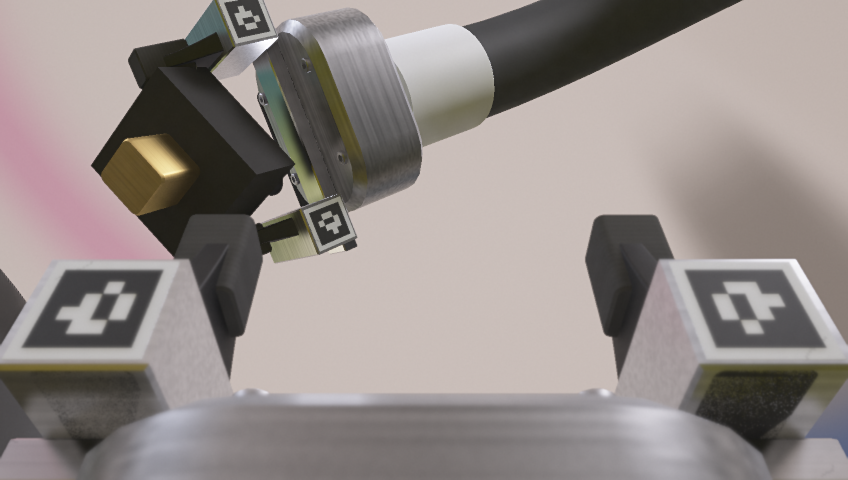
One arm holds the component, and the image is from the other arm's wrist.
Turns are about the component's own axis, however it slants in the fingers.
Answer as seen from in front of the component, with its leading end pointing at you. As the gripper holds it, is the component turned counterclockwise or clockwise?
counterclockwise
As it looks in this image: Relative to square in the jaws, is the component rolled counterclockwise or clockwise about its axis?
counterclockwise
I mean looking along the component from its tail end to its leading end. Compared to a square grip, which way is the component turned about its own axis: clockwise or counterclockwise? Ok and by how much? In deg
24° clockwise
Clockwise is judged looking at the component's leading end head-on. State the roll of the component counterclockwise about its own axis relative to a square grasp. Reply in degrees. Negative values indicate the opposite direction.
24
